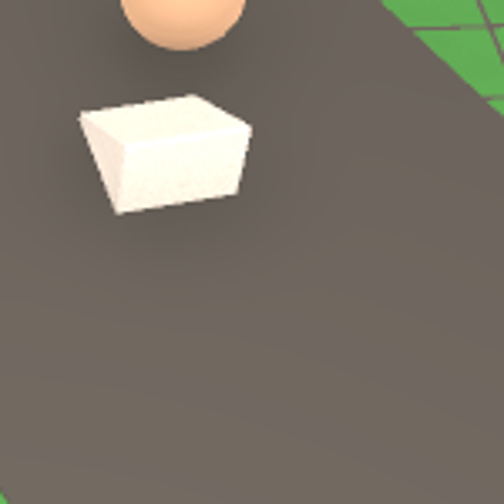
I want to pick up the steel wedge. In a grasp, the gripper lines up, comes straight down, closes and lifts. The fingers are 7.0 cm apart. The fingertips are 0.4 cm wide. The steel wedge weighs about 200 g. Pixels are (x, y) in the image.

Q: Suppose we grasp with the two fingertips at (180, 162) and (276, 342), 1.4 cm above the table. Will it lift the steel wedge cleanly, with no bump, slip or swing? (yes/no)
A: no
